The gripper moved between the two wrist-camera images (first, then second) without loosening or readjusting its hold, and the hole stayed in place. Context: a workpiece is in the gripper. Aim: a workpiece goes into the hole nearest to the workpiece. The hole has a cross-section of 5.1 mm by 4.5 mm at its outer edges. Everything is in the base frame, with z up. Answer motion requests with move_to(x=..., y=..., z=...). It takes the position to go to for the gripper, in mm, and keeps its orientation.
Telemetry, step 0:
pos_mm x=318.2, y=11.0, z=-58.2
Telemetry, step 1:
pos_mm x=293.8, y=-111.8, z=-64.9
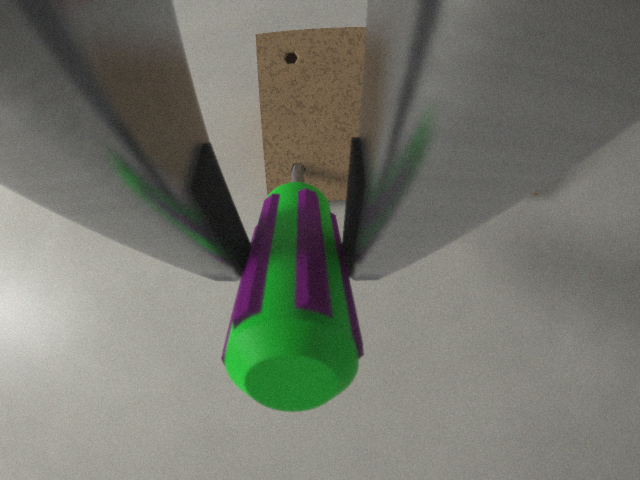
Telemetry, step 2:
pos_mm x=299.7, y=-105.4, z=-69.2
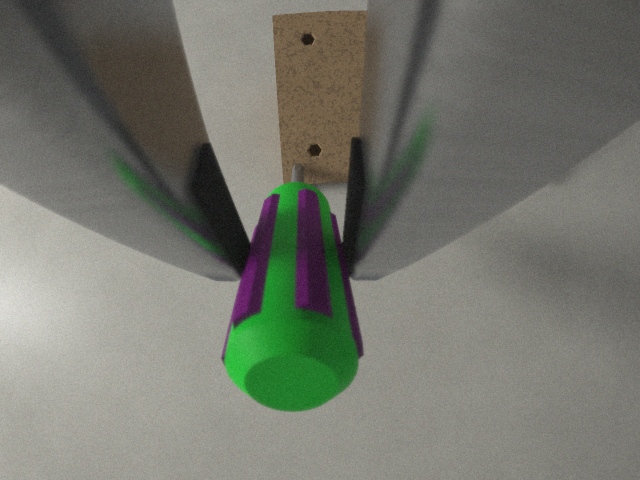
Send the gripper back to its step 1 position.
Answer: move_to(x=293.8, y=-111.8, z=-64.9)
